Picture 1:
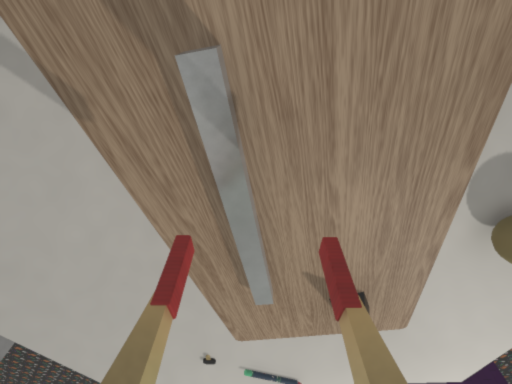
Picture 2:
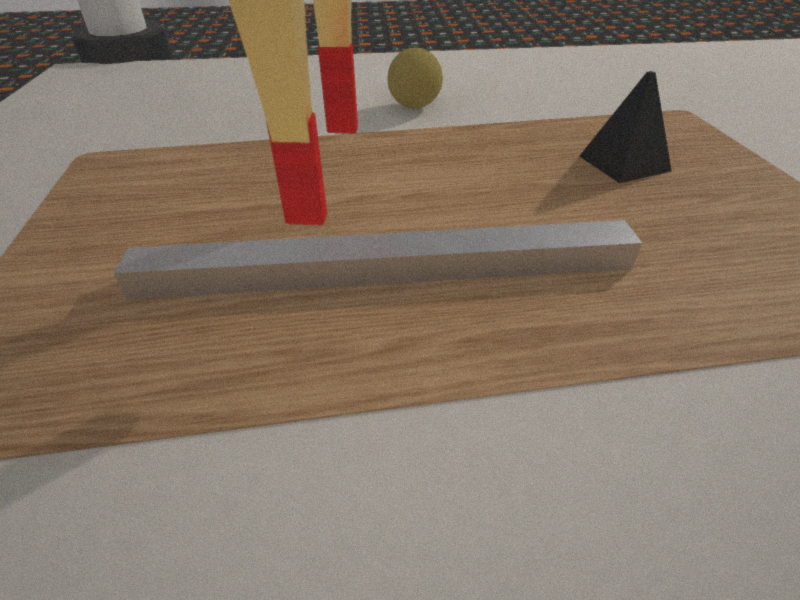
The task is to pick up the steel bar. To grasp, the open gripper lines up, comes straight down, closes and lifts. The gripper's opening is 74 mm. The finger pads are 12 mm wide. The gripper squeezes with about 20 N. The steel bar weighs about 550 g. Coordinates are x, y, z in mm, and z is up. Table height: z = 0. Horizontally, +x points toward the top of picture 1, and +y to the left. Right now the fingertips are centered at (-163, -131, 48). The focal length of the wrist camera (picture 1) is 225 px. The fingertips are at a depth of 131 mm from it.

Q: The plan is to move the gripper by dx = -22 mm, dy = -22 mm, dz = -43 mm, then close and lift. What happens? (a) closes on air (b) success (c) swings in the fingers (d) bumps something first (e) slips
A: d

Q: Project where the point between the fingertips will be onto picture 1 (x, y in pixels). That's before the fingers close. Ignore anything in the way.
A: (284, 219)
